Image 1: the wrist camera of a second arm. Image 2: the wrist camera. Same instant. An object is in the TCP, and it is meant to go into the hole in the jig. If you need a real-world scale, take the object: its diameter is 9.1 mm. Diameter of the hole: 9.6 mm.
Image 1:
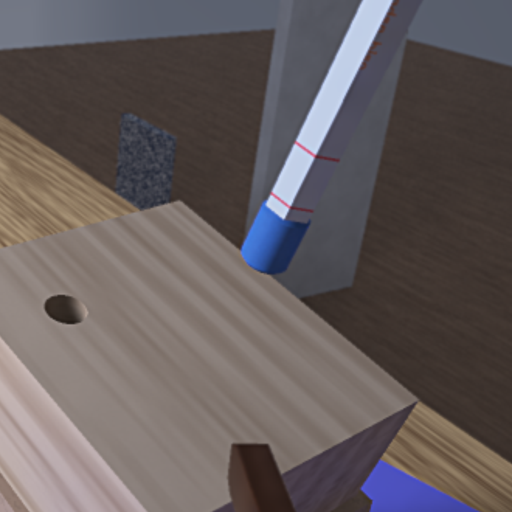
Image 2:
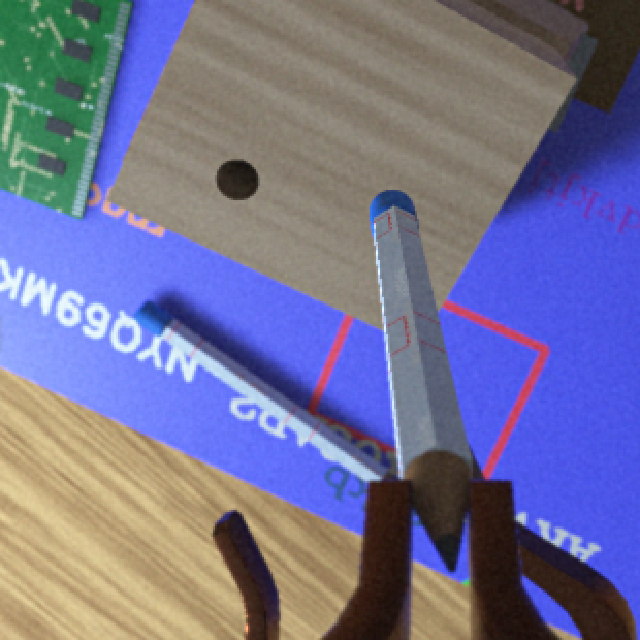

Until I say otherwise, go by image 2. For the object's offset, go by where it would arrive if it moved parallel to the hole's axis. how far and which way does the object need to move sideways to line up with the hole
33 mm left
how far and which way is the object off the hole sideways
33 mm right
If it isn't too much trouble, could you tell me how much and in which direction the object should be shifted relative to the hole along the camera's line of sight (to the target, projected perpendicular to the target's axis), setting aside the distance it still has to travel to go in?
10 mm away from the camera
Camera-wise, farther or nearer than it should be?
Nearer
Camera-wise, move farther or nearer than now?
Farther
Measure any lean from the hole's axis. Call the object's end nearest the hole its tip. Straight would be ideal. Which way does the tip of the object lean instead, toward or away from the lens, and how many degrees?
Away from the lens, 3°
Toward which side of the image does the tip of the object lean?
Left
